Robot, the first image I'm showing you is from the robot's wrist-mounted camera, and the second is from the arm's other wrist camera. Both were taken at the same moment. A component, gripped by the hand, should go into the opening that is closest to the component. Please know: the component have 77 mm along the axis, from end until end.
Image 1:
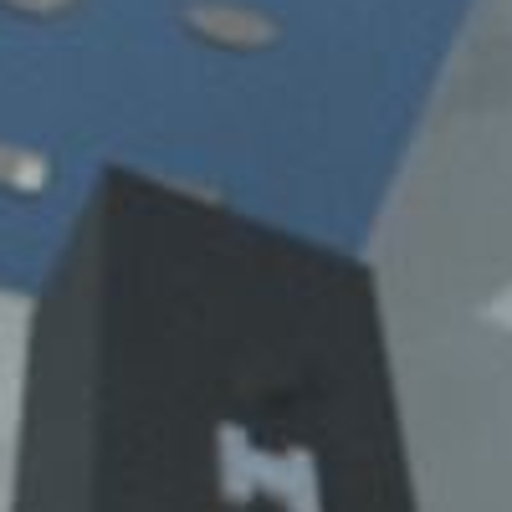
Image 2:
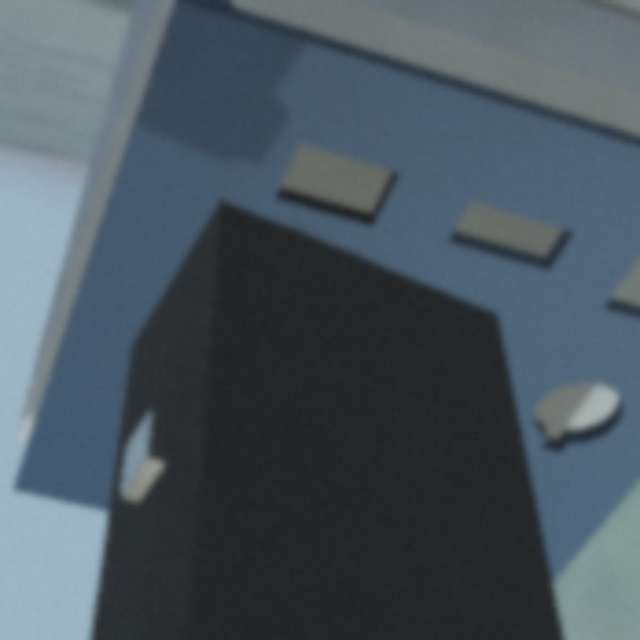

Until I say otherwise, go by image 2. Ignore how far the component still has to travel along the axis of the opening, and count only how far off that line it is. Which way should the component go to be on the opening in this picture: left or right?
right
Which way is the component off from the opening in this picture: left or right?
left
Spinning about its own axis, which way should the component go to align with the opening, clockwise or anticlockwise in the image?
It should go anticlockwise.
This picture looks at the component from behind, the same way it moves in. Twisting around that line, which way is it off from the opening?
Clockwise.
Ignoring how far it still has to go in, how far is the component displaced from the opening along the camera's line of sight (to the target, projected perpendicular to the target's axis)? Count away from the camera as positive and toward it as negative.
+2.6 mm
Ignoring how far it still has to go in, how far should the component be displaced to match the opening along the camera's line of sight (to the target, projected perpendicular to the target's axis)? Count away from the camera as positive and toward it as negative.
-2.6 mm
